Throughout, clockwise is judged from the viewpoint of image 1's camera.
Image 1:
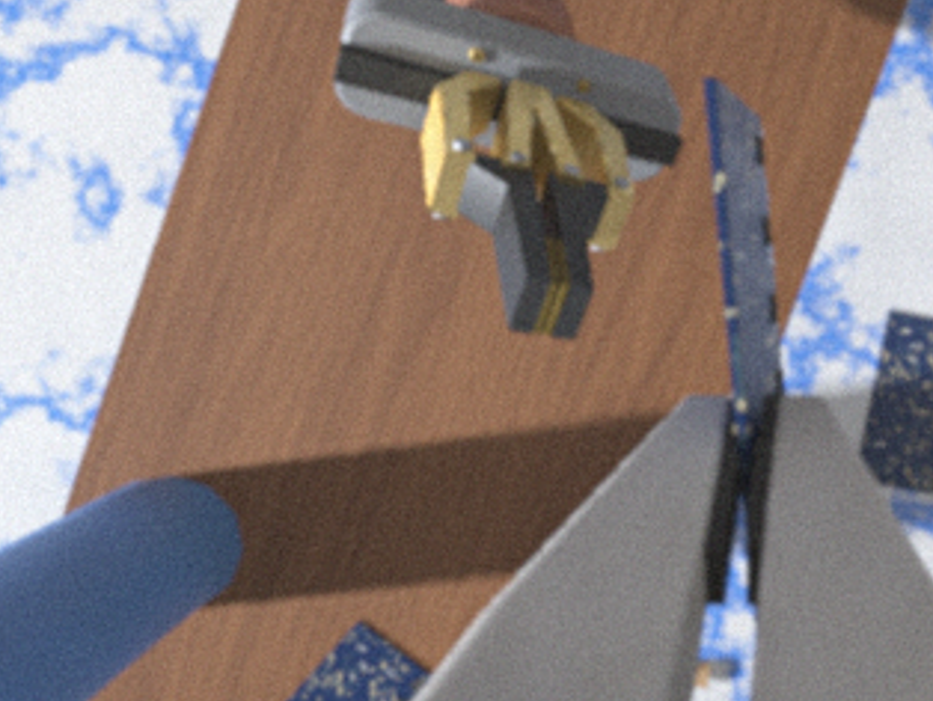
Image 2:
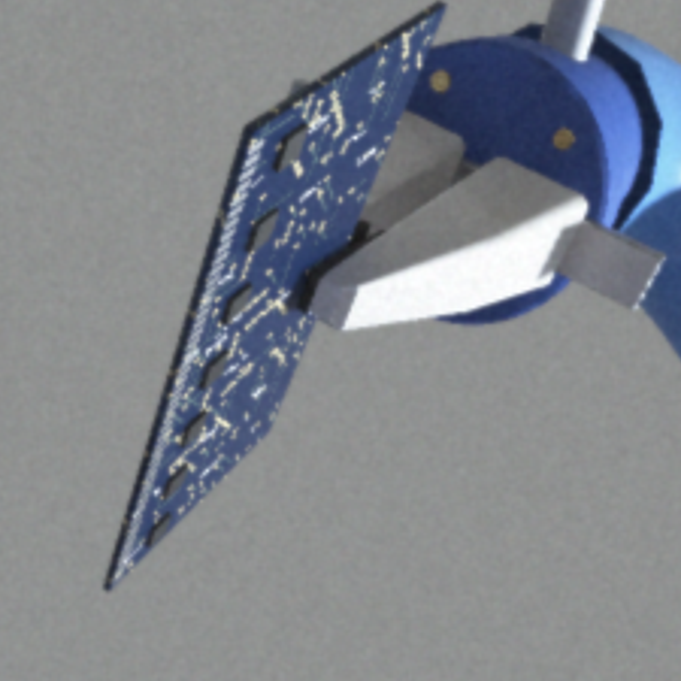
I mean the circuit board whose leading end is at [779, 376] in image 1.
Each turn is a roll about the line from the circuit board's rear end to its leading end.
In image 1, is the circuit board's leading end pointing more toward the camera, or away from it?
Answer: away
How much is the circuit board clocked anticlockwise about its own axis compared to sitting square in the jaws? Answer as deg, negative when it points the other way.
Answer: 5
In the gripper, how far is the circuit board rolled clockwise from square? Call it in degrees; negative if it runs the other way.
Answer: -5
